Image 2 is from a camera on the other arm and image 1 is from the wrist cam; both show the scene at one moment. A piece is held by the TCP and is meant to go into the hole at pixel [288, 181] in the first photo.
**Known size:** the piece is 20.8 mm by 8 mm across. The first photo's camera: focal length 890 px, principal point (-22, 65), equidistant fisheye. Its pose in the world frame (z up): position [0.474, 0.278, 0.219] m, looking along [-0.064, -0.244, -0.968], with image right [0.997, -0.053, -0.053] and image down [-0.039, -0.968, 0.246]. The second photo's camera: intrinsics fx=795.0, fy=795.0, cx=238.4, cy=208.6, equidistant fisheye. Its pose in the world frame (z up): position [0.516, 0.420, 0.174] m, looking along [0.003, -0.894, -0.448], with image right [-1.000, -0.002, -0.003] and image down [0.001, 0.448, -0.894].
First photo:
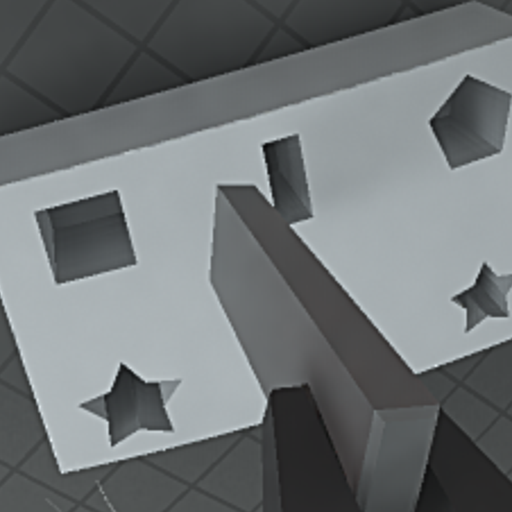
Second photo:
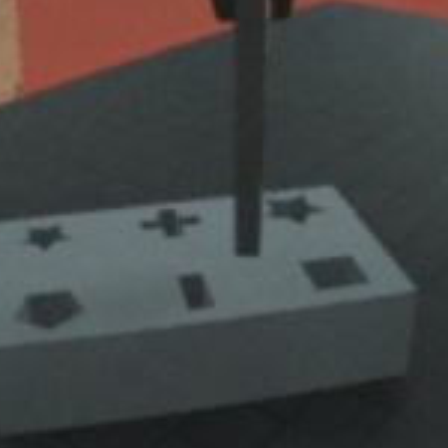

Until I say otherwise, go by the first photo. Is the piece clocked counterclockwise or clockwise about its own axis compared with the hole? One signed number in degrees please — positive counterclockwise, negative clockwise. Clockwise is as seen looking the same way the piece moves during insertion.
-16.9
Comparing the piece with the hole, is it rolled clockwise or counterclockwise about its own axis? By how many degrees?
16.9 degrees clockwise
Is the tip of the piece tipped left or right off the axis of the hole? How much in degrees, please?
0.9 degrees right
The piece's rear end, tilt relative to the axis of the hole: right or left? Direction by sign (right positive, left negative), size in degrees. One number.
-0.9
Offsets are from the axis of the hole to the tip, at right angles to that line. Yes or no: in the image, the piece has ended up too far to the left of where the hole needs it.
Yes
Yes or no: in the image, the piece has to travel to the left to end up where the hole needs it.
No
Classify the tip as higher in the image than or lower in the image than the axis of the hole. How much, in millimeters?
4 mm lower
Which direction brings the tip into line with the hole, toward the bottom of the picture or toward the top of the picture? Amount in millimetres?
4 mm up
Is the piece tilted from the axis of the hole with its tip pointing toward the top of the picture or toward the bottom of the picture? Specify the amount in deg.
6.6 degrees down
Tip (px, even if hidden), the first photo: (230, 231)
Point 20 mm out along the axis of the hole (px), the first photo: (313, 217)
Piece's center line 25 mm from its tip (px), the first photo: (258, 274)
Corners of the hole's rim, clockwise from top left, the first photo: (261, 144), (298, 133), (313, 217), (278, 228)
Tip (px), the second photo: (248, 238)
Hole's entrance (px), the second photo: (195, 290)
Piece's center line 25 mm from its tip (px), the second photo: (249, 171)
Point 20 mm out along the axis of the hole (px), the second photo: (193, 236)
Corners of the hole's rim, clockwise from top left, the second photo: (176, 275), (202, 272), (215, 306), (188, 310)
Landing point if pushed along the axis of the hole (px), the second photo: (248, 285)
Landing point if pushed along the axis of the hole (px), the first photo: (214, 199)
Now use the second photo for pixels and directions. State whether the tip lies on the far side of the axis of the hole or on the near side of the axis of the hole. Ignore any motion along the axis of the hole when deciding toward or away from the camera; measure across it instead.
Far side
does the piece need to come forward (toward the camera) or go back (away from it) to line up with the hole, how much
forward, 3 mm
